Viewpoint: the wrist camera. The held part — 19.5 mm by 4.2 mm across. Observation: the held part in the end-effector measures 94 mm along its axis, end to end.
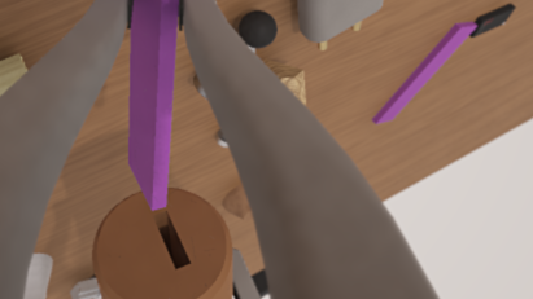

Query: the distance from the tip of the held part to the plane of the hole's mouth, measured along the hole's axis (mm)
29.4 mm
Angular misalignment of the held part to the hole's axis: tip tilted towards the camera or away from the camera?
towards
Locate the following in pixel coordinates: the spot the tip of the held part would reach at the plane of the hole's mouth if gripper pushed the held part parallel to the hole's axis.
(155, 241)
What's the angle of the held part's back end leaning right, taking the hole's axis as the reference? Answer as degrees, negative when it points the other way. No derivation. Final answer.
8
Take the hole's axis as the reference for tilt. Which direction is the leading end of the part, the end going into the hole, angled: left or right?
left
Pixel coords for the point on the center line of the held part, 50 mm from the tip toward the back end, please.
(151, 34)
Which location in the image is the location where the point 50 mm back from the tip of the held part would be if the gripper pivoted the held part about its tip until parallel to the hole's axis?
(125, 50)
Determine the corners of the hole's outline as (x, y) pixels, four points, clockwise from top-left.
(152, 215), (166, 210), (191, 263), (175, 269)
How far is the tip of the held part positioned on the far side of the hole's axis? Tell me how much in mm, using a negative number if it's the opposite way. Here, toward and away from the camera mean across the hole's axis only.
-0.4
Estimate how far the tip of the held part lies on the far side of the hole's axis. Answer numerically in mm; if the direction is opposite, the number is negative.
-0.4
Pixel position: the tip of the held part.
(146, 184)
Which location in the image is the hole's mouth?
(171, 238)
